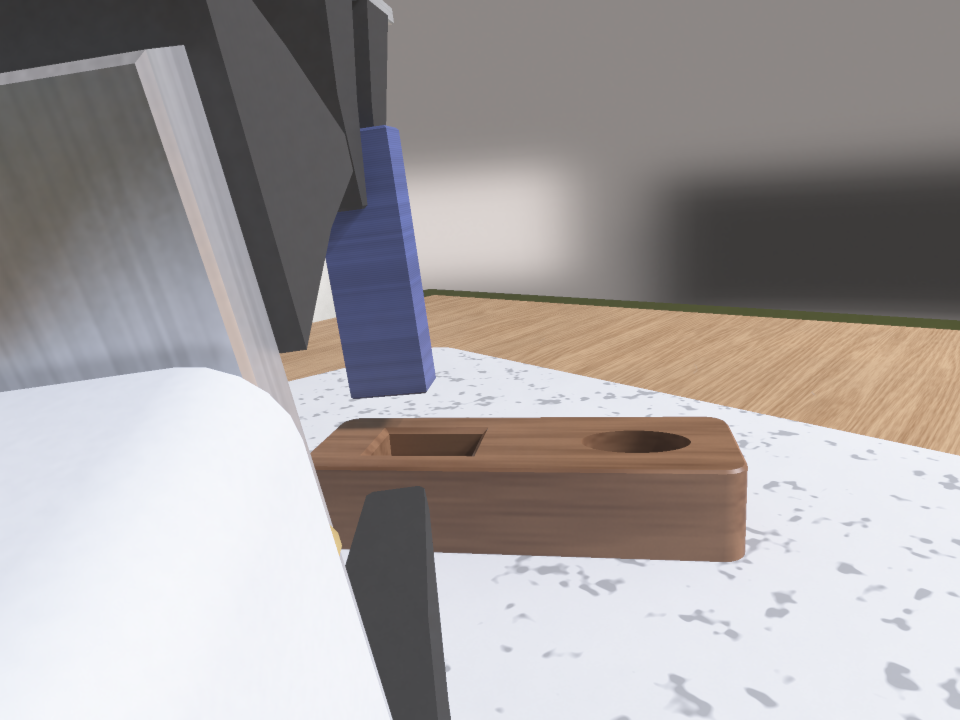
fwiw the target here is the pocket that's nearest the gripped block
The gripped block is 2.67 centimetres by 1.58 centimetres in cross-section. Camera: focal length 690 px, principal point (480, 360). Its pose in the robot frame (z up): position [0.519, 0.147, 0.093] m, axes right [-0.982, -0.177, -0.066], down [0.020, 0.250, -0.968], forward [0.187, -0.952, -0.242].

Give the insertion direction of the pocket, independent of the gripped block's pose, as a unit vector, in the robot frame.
[0.00, 0.00, -1.00]
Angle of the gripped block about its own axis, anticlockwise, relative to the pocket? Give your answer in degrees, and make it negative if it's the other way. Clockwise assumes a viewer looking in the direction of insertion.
2
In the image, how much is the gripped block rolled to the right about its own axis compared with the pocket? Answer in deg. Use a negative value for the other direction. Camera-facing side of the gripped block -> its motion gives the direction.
2
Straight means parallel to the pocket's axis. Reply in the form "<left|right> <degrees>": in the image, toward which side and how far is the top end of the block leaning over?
left 4
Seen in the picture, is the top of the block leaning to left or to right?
left
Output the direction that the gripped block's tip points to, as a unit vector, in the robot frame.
[-0.06, -0.02, -1.00]
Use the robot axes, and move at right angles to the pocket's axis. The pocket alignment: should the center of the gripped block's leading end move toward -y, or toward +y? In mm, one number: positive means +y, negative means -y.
16.3
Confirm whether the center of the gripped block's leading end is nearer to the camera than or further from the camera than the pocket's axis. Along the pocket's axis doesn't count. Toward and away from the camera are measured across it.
further
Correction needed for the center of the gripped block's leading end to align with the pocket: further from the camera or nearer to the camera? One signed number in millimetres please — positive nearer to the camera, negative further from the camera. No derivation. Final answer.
19.9
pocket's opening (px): (426, 440)
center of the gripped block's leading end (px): (394, 389)
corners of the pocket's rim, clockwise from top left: (388, 429), (482, 429), (469, 454), (367, 453)
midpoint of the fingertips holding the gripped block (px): (358, 208)
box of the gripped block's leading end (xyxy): [354, 381, 433, 399]
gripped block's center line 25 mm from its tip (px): (383, 320)
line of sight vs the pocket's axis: 70°
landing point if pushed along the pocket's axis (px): (398, 424)
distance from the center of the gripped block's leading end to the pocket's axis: 21.9 mm
